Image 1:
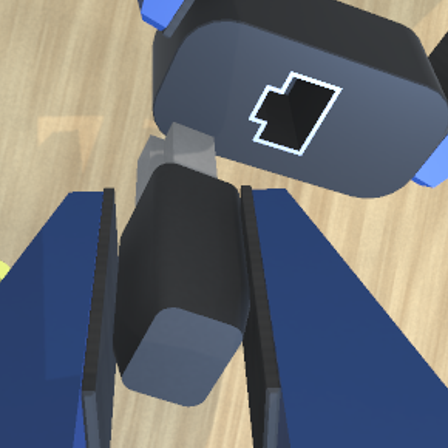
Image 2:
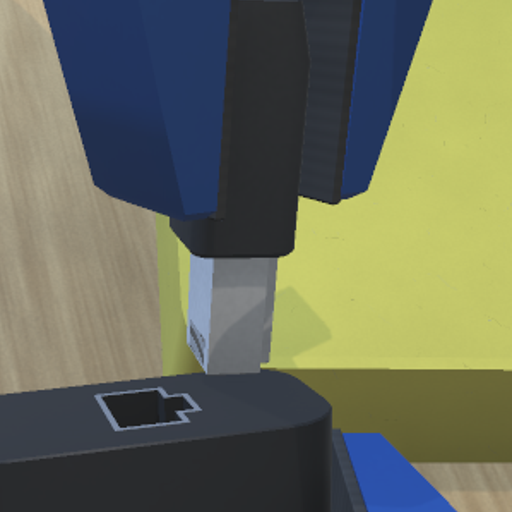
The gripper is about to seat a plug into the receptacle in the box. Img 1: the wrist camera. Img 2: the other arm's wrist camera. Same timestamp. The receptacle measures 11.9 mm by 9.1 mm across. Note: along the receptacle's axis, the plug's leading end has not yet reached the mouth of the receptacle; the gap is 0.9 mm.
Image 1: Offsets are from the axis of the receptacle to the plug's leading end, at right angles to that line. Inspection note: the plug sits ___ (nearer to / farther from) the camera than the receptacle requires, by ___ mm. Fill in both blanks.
Farther from, 5.0 mm

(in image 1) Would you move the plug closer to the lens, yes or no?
Yes

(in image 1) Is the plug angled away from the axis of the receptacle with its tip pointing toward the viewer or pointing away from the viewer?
Away

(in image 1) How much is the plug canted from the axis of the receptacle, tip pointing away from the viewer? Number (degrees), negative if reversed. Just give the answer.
7
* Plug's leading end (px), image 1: (177, 159)
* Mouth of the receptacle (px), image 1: (296, 114)
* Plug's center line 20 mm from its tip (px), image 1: (179, 239)
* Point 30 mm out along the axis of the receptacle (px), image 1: (327, 260)
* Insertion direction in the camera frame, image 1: [-0.03, -0.62, 0.78]
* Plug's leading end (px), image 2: (221, 358)
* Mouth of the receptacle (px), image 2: (139, 408)
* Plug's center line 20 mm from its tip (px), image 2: (231, 200)
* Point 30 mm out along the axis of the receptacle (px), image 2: (125, 129)
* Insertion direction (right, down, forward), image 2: [0.05, 0.95, 0.31]
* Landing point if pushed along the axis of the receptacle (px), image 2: (221, 365)
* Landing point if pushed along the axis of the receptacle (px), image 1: (177, 155)
